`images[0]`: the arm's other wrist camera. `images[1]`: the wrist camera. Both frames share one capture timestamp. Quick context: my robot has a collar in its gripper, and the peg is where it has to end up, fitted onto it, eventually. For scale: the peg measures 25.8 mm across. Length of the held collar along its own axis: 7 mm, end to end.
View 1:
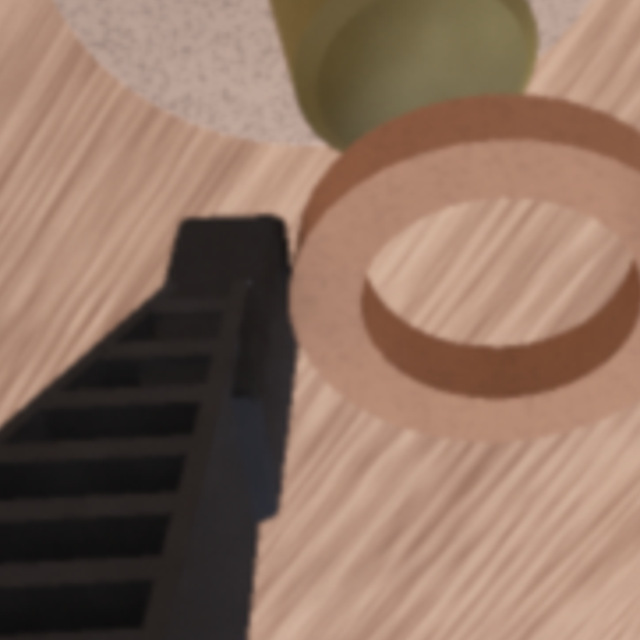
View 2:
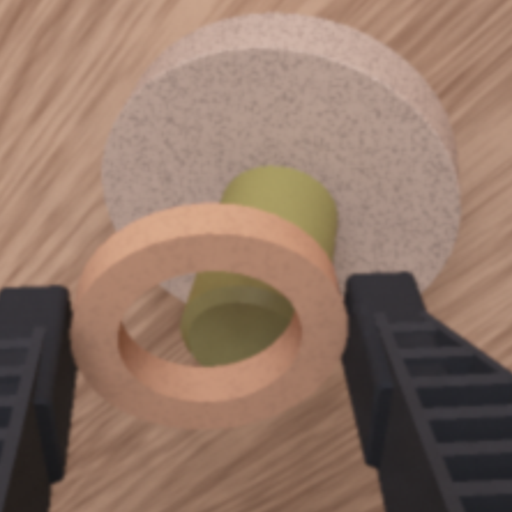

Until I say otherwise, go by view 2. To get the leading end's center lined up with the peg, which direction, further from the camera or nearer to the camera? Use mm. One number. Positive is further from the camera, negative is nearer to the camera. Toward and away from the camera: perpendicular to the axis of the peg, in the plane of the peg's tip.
16.5

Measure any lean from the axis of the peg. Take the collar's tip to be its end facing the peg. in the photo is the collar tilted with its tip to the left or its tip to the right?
left

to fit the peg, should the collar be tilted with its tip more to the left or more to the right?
right

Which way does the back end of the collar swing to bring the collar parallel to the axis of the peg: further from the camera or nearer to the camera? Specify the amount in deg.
4 deg further

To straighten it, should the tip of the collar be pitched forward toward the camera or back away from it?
The tip should be pitched forward toward the camera.

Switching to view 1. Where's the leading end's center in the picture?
[499, 252]

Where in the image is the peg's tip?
[424, 75]

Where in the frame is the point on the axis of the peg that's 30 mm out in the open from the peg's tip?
[513, 283]

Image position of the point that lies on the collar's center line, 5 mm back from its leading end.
[502, 288]

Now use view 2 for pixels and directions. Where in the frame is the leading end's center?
[208, 306]

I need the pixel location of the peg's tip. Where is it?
[247, 347]

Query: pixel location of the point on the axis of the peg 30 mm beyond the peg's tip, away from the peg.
[212, 499]

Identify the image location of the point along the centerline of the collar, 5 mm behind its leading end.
[209, 330]

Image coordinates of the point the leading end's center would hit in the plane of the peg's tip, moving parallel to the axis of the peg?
[219, 269]

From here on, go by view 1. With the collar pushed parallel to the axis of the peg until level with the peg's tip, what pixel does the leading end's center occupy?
[476, 198]
